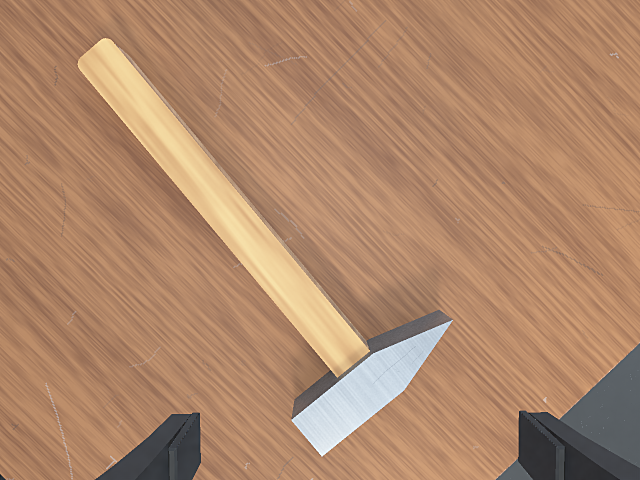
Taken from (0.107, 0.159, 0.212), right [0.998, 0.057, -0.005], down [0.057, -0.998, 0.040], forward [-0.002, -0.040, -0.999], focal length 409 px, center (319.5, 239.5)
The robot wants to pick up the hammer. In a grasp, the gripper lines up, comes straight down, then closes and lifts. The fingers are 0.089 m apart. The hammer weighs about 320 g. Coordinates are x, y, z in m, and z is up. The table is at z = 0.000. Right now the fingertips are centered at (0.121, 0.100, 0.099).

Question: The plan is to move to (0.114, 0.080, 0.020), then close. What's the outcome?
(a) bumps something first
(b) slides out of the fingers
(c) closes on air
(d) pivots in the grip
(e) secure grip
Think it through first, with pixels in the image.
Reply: Open fingertips: (233, 391) and (420, 390)
Their height above the table: 0.020 m
Way in: clear.
The fingers overlap it by 0.003 m from their tips.
Width at the pads: 0.050 m
Once gripped, the pads press on it head-on.
Weight: about 320 g
Center of mass: (345, 360), 0.014 m horizontally from the middle of where it's gripped
The pads can hold that.
Answer: e

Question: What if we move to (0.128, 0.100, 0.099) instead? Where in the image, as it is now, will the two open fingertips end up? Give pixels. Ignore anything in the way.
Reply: (226, 441) and (543, 439)
